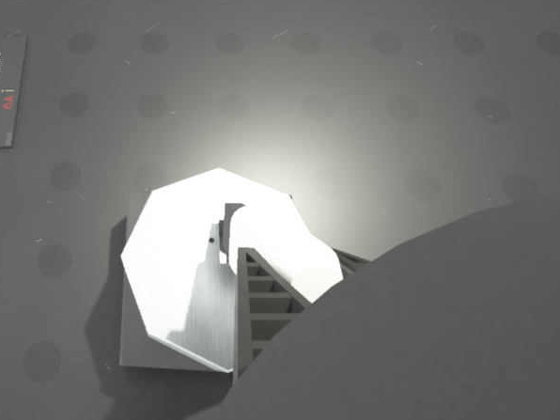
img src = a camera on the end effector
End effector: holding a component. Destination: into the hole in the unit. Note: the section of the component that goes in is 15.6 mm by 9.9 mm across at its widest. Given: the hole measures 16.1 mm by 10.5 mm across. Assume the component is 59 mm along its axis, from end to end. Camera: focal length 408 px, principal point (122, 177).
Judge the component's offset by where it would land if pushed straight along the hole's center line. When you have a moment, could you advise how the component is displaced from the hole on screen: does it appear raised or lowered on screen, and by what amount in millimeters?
Raised, 4.6 mm
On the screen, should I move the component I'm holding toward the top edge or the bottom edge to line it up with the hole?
bottom
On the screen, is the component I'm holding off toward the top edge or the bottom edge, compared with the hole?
top
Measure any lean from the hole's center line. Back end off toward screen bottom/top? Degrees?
Toward screen bottom, 34°
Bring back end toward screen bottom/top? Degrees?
Toward screen top, 34°
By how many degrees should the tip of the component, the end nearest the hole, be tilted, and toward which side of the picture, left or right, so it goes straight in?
3° to the right
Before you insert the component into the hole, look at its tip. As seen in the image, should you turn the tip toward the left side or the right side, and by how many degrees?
The right side, 3 degrees
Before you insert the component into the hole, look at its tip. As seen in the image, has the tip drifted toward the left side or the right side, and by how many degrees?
The left side, 3 degrees
